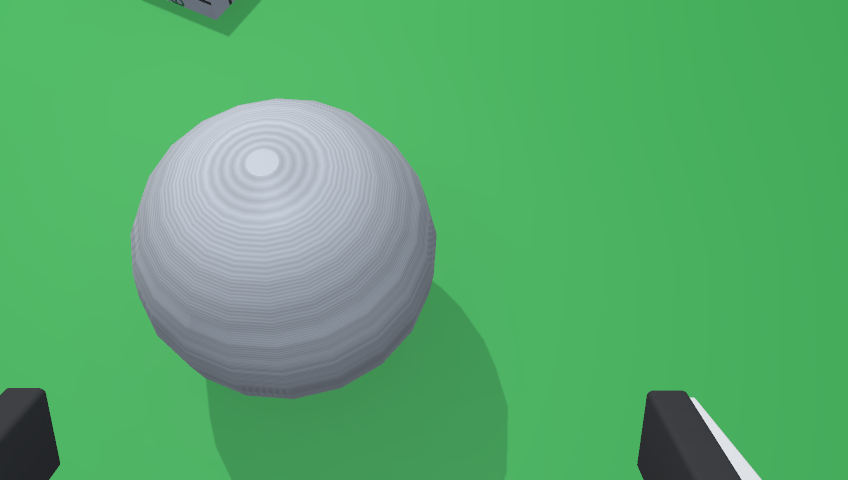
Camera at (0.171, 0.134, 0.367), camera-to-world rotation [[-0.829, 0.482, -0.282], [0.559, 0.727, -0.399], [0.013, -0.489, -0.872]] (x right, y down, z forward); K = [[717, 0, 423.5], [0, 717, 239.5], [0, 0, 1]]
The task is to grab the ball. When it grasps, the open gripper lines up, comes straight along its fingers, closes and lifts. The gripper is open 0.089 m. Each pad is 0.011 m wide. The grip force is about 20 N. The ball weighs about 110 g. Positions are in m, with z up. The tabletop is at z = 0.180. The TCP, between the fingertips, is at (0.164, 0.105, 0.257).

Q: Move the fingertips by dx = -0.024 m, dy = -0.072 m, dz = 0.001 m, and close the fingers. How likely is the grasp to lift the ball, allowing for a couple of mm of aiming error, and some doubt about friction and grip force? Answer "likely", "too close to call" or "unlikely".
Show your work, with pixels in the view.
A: Open fingertips: (43, 62) and (488, 66)
Their height above the table: 0.078 m
Way in: clear.
Between the pads: nothing. They close 0.007 m to the side of it.
Answer: unlikely

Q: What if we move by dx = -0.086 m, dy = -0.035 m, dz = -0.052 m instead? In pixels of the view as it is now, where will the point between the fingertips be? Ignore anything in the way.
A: (571, 193)

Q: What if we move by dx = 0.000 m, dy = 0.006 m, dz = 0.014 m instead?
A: (363, 436)
